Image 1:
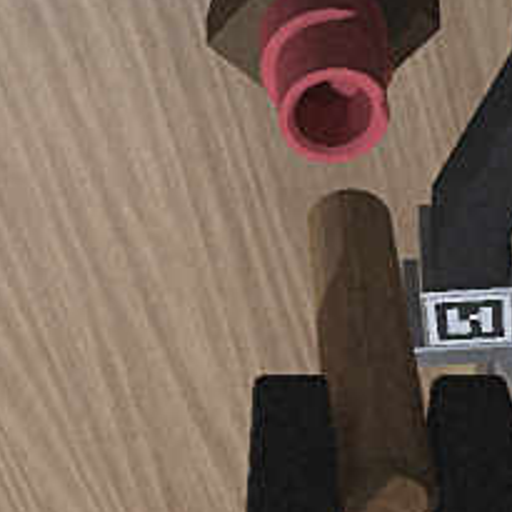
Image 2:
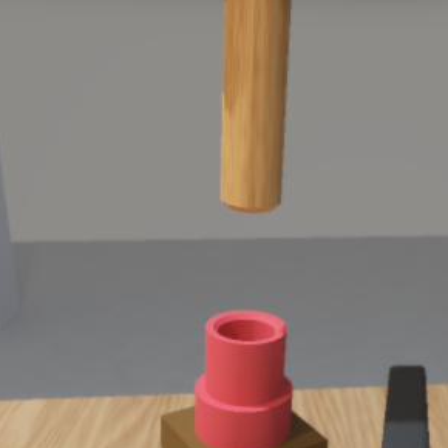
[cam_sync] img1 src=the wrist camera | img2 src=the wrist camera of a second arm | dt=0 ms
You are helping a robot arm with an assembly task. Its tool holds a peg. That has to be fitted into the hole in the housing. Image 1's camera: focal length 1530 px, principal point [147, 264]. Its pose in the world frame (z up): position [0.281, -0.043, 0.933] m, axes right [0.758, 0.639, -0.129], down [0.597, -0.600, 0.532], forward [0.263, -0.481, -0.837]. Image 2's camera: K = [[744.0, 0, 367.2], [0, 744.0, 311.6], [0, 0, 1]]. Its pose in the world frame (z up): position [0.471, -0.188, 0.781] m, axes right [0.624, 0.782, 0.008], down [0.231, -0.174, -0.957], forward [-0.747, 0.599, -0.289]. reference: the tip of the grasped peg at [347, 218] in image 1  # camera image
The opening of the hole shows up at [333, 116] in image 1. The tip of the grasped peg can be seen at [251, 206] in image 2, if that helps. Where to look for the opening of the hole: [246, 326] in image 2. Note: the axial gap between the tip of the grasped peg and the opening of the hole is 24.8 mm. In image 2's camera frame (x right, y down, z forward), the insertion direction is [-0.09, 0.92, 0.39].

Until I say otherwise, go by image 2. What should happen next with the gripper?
It's lined up and straight, so slide it straight in.
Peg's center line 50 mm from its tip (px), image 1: [386, 498]
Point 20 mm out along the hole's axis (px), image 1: [344, 197]
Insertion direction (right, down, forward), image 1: [0.02, -0.61, 0.79]
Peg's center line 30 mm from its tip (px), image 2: [256, 36]
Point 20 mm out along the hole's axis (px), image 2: [250, 231]
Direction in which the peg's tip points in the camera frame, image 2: [-0.09, 0.92, 0.39]
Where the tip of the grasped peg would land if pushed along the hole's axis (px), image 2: [246, 326]
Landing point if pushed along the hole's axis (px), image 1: [333, 116]
